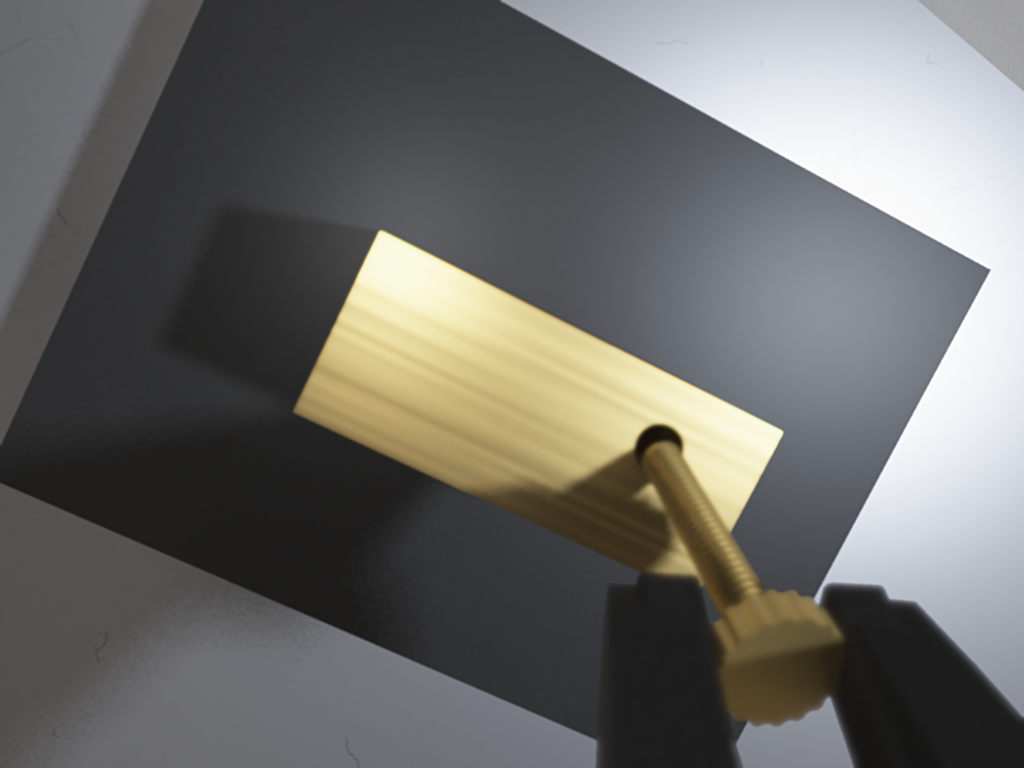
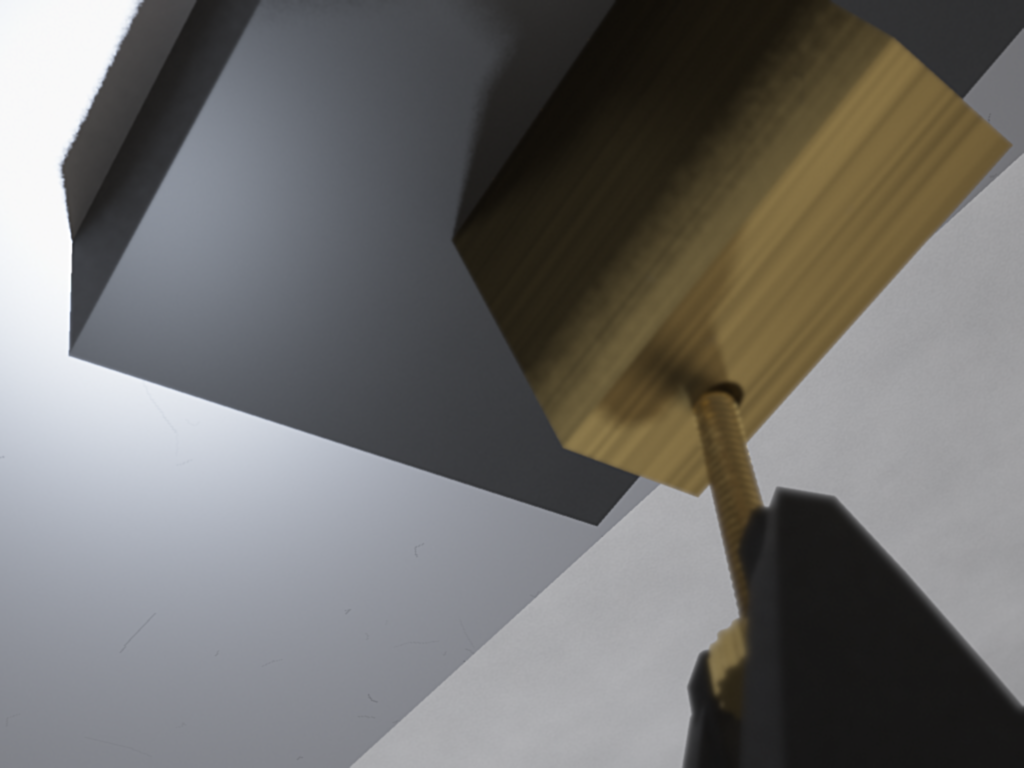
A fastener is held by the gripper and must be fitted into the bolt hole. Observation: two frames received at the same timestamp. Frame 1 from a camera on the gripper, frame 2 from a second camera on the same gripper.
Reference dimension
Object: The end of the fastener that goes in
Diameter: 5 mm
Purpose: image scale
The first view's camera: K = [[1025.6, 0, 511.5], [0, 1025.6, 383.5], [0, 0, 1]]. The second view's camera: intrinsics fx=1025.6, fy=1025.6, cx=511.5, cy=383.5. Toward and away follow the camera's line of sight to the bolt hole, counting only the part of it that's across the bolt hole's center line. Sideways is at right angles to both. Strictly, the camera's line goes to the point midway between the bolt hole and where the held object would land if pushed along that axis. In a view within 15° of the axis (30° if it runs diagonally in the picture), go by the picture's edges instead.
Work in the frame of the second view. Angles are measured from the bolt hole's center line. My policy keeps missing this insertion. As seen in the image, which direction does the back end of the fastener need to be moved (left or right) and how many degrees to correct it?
Right, 14 degrees
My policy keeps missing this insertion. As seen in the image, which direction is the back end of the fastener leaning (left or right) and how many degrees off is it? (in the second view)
Left, 14 degrees
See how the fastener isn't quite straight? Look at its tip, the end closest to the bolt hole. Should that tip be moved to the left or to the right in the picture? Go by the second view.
Left
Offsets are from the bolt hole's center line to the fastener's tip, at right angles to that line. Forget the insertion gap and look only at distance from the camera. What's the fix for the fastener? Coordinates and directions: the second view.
Move it away from the camera.
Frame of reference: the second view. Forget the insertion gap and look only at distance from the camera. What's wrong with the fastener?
Too close to the camera.
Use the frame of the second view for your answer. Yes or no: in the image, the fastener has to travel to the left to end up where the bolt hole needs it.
No
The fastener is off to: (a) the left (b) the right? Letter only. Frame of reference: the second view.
a
